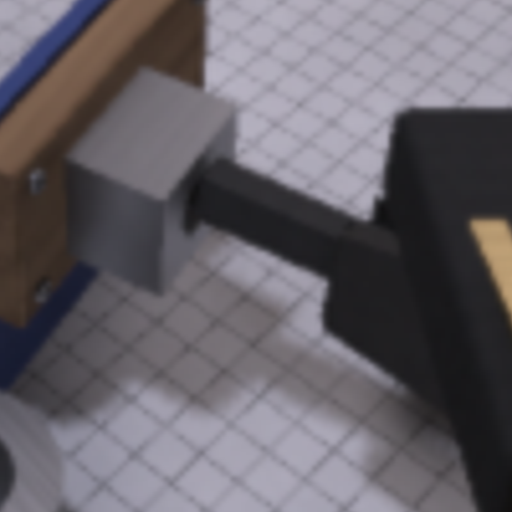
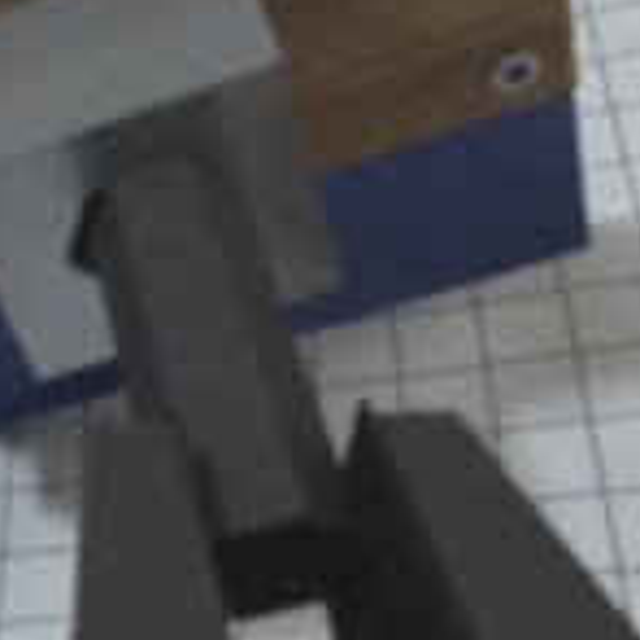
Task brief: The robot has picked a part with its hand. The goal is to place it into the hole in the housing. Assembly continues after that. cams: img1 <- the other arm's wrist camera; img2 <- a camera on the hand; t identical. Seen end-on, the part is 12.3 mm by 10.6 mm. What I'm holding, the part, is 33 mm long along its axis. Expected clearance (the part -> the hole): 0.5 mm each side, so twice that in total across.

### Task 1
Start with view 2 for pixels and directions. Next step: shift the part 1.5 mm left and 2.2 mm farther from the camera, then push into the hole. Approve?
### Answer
Not yet. Swing the part's back end 3° closer to the camera, pivoting on its leading end. Then make that move, and push it straight in.
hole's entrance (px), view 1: (200, 201)
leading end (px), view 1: (207, 187)
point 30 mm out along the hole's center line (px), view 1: (364, 272)
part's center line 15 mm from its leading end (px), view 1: (287, 224)
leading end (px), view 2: (164, 213)
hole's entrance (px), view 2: (149, 235)
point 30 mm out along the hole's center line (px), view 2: (231, 546)
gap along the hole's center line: 0.4 mm
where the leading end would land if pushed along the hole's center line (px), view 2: (163, 210)
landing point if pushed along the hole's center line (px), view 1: (205, 186)
